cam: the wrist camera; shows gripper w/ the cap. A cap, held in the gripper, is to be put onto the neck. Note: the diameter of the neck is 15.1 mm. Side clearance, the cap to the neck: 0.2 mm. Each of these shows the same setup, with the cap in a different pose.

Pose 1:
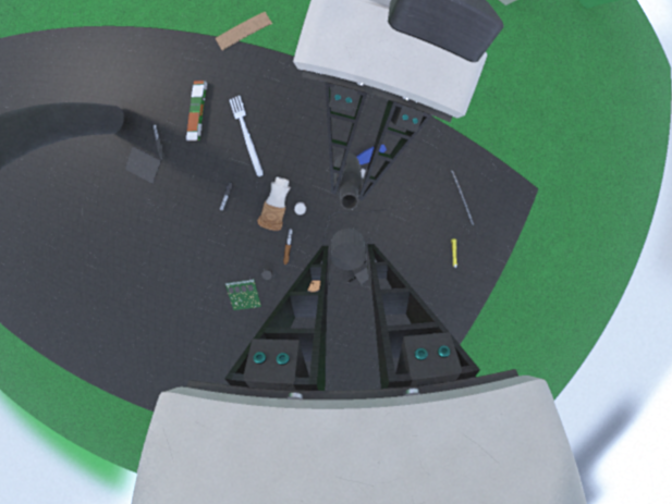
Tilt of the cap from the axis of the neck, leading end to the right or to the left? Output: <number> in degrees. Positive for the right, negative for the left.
0
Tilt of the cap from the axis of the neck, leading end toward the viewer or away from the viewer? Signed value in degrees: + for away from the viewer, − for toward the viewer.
0
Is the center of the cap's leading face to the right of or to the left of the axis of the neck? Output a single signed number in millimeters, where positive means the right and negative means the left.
-2.0
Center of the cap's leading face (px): [348, 242]
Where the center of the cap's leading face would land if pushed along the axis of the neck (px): [346, 197]

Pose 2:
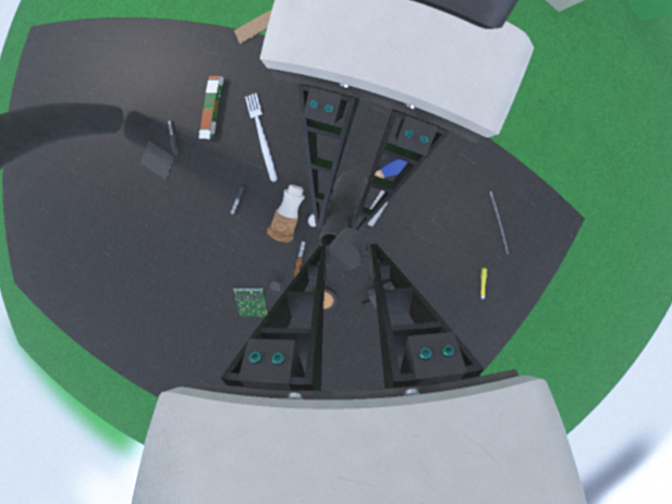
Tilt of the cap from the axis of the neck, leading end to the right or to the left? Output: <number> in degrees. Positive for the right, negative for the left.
13
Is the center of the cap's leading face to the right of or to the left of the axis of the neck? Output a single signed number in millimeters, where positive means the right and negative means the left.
12.7
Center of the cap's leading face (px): [353, 242]
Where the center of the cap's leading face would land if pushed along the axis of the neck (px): [353, 239]
